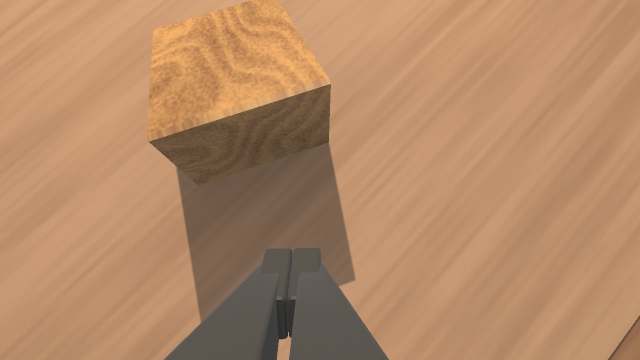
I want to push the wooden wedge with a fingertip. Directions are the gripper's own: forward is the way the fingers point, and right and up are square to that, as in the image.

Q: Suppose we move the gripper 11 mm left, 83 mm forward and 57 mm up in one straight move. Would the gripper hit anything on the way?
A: Yes.

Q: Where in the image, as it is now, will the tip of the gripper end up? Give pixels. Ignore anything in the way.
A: [273, 45]

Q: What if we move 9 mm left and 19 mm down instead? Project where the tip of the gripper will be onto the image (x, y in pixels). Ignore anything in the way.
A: [264, 328]

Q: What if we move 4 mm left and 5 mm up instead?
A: [278, 249]

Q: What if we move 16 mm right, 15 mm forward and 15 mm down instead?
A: [349, 282]

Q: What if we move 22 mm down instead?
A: [296, 335]
